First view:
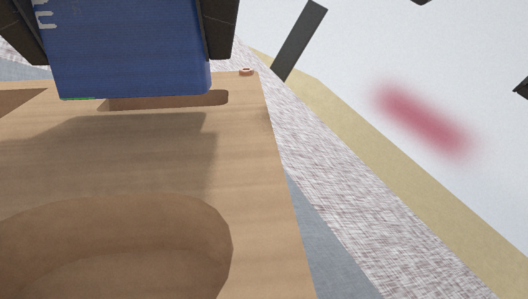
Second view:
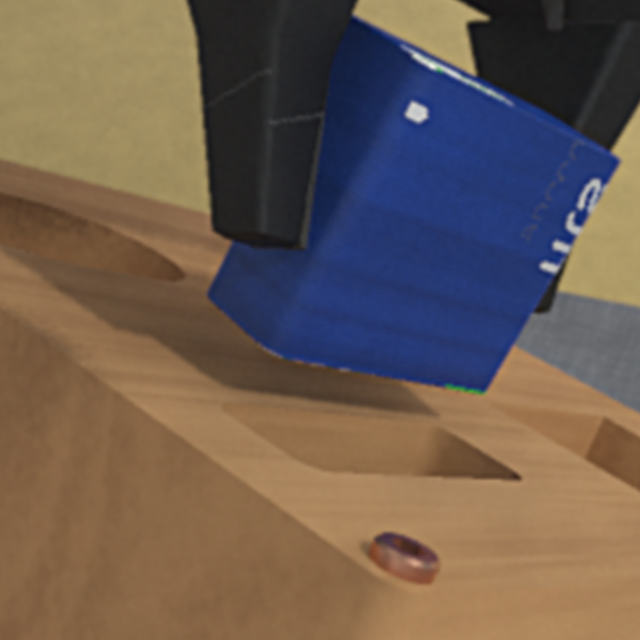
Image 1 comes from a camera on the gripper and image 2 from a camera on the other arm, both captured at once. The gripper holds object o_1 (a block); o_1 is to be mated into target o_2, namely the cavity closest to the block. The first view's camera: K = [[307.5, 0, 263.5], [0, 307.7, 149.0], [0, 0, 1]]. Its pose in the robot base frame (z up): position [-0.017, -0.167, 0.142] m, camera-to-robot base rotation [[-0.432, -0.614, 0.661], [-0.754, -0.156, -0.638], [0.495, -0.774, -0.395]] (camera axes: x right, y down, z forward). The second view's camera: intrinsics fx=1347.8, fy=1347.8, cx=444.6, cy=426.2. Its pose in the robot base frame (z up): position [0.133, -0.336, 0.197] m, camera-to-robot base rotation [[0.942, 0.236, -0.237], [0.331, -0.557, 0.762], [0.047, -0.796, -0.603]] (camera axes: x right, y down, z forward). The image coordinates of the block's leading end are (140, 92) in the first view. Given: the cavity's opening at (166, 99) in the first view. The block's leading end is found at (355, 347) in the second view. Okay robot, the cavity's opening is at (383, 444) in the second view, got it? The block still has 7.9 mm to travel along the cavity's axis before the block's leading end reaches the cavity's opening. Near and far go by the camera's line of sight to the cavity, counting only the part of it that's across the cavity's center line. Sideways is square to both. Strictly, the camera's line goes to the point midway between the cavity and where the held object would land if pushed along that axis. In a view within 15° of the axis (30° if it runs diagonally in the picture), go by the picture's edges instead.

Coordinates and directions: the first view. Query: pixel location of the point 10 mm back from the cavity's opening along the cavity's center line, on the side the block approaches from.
(161, 73)
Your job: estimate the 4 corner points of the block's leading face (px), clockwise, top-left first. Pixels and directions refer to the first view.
(55, 101), (83, 89), (212, 84), (206, 94)
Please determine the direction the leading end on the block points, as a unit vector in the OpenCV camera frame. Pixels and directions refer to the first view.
[0.04, 0.92, 0.39]
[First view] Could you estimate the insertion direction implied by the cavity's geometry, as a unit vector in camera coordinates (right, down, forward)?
[0.02, 0.86, 0.50]
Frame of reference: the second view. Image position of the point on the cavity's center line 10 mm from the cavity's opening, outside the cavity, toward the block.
(414, 372)
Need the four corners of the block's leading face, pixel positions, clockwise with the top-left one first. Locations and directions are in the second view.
(196, 289), (420, 339), (491, 397), (272, 358)
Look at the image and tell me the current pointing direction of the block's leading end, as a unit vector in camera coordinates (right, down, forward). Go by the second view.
[-0.48, 0.83, 0.27]
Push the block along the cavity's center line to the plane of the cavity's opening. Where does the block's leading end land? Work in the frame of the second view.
(333, 401)
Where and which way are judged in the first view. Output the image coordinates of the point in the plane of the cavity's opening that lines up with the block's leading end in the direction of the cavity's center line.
(145, 114)
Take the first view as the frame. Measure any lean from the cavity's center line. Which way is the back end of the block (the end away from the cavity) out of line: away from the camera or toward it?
Away from the camera
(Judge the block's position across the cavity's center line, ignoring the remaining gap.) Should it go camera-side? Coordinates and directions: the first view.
No.
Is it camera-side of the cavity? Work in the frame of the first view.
Yes.
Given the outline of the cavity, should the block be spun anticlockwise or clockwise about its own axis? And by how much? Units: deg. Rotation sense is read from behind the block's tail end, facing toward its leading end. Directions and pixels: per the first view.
anticlockwise, 3°
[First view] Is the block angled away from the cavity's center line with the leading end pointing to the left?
yes
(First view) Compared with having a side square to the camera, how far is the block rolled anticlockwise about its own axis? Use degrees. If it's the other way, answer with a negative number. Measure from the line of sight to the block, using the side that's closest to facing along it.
-20
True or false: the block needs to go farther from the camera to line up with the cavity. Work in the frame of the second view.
False
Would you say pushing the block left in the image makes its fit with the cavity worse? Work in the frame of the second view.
Yes
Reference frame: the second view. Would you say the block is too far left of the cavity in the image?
Yes
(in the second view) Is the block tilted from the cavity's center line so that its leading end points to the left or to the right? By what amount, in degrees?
left, 6°
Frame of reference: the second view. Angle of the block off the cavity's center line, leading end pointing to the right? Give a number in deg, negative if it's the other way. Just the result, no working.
-6
